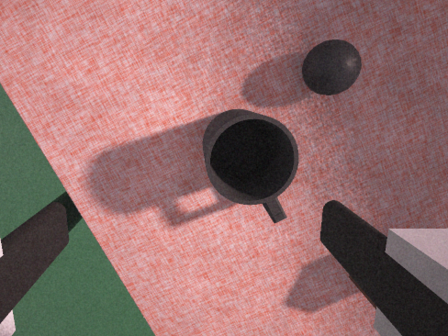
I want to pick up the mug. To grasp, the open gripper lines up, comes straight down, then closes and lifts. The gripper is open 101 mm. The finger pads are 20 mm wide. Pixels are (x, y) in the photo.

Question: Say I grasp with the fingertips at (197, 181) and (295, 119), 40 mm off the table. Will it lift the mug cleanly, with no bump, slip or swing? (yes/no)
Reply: yes
